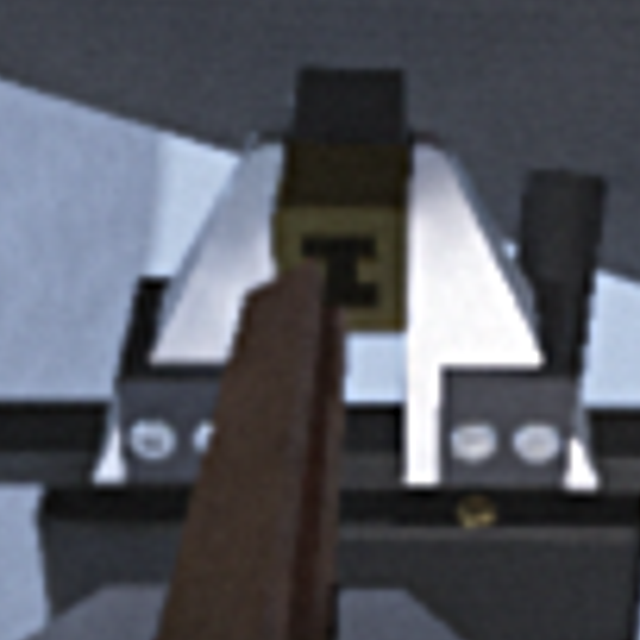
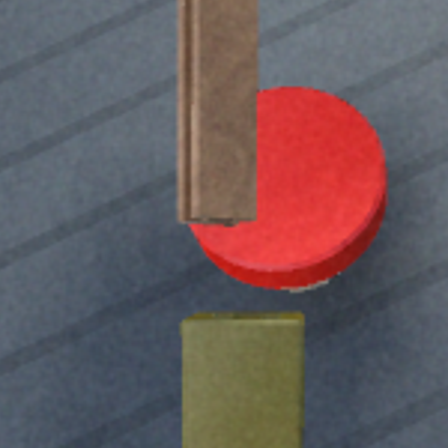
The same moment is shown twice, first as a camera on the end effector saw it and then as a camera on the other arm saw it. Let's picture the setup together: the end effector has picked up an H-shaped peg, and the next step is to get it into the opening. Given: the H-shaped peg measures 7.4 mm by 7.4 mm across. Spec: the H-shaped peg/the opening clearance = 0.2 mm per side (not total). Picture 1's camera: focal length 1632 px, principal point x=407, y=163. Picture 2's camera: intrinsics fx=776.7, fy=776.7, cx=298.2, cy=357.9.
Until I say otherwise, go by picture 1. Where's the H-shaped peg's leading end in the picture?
x=297, y=307
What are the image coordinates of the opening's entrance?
x=340, y=272
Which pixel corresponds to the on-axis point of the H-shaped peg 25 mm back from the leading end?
x=281, y=412
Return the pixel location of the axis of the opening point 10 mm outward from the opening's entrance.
x=337, y=312
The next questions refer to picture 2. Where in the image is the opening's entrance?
x=246, y=315
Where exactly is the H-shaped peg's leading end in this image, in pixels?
x=216, y=221
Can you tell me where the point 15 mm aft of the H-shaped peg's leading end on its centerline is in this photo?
x=217, y=96
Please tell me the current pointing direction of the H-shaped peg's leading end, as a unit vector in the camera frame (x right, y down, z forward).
[-0.01, 1.00, 0.05]
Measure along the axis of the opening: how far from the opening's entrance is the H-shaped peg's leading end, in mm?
11.3 mm
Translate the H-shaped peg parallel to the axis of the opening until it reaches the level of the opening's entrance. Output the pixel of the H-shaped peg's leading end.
x=216, y=314
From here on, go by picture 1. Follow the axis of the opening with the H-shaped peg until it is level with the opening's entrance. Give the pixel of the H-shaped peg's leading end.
x=303, y=262
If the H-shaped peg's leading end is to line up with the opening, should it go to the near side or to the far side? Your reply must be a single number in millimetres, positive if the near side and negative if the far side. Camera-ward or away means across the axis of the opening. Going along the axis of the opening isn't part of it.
-0.7
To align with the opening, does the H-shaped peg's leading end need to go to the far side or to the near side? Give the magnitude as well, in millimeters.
0.7 mm to the far side
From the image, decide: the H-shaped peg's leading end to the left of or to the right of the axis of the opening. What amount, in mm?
3.9 mm left
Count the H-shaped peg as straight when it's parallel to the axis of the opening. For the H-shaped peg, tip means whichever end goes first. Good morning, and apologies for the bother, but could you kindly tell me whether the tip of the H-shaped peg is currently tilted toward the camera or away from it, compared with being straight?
Away
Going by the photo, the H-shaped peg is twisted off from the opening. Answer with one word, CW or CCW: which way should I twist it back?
CW
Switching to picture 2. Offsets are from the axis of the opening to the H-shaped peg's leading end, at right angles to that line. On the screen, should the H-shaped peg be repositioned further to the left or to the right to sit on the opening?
It should be repositioned further to the right.
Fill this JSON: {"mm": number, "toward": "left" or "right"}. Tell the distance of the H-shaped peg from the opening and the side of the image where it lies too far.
{"mm": 3.7, "toward": "left"}
